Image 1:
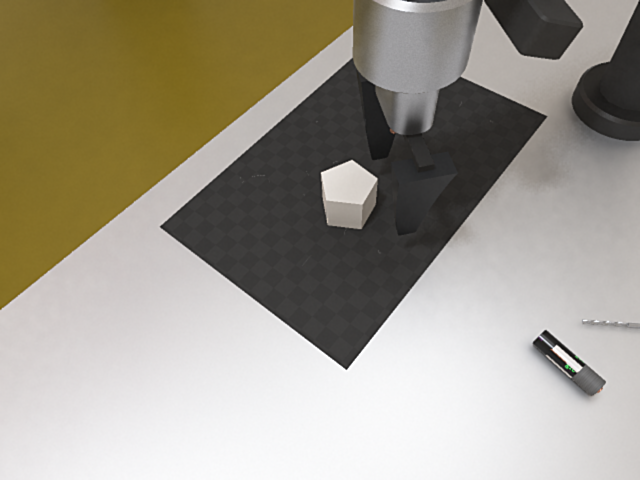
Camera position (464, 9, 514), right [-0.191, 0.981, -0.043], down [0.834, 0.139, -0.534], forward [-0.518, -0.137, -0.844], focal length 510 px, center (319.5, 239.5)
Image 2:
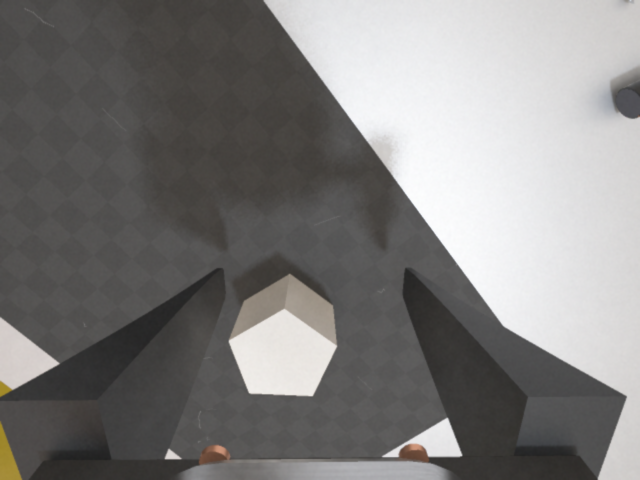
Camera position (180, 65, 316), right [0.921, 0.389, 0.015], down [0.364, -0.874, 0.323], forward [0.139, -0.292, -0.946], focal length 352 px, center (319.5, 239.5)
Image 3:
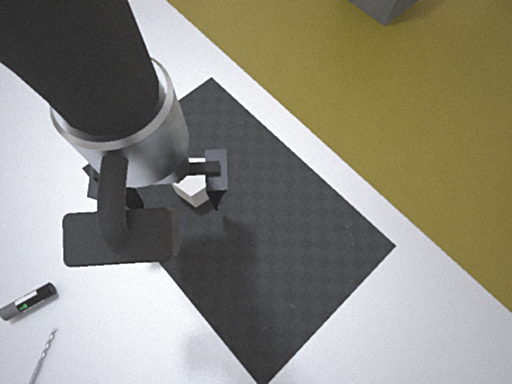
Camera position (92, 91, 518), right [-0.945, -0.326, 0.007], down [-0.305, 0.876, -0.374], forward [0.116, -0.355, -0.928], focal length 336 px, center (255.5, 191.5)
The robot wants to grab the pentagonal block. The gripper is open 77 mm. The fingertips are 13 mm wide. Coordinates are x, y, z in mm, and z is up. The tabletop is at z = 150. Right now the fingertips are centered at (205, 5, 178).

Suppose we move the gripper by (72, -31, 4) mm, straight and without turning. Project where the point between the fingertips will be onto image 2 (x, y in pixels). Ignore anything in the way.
(429, 392)

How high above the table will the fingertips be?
32 mm

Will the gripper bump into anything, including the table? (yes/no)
yes
